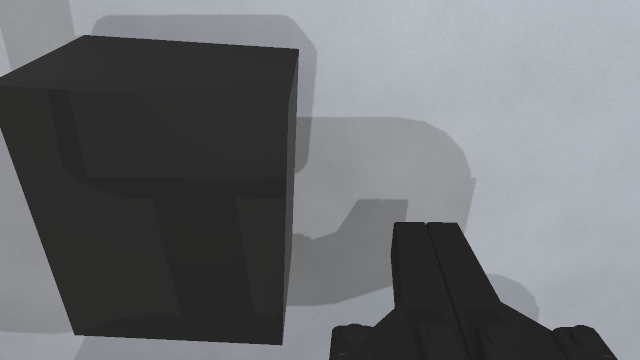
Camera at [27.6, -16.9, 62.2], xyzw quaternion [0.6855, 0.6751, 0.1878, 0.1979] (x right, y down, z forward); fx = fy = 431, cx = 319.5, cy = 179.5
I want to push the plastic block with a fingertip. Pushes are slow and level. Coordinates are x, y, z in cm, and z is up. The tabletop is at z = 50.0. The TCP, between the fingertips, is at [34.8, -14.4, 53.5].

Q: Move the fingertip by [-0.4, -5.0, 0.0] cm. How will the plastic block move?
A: It slides along with almost no turn.

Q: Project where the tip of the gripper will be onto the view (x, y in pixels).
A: [228, 227]

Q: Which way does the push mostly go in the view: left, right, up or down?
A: left
